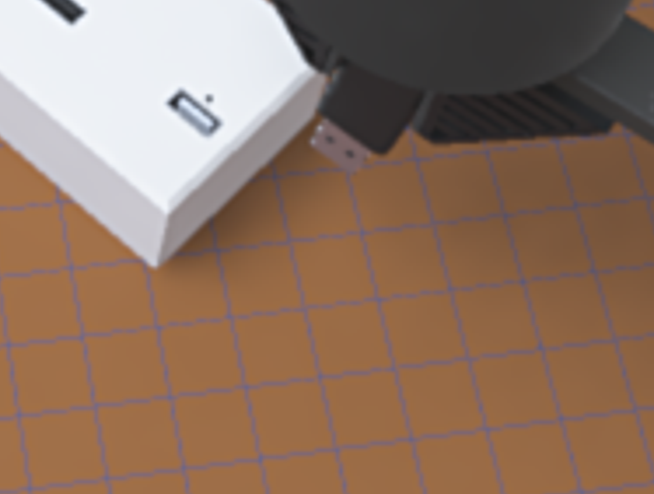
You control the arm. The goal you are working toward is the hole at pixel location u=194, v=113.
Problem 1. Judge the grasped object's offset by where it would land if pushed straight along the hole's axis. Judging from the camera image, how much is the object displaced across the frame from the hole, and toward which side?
33.1 mm toward the right
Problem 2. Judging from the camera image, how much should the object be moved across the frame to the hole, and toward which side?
33.1 mm toward the left
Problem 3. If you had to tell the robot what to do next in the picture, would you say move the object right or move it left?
I'd say move it left.
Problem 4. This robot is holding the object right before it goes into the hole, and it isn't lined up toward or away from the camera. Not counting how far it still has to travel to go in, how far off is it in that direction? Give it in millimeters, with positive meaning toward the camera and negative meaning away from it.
+3.2 mm
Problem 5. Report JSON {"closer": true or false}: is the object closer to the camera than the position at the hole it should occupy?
{"closer": true}
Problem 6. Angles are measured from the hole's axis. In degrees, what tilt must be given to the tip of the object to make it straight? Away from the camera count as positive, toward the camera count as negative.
+6.6°
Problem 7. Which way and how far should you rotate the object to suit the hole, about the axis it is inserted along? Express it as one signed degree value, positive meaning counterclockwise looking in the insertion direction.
-7.0°
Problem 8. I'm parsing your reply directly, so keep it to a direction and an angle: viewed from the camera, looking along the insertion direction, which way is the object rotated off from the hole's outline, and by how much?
counterclockwise 7.0°
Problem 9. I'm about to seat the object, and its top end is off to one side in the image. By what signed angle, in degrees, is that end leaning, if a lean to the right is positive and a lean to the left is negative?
8.3°
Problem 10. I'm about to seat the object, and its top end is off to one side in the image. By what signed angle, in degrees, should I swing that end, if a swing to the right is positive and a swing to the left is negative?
-8.3°
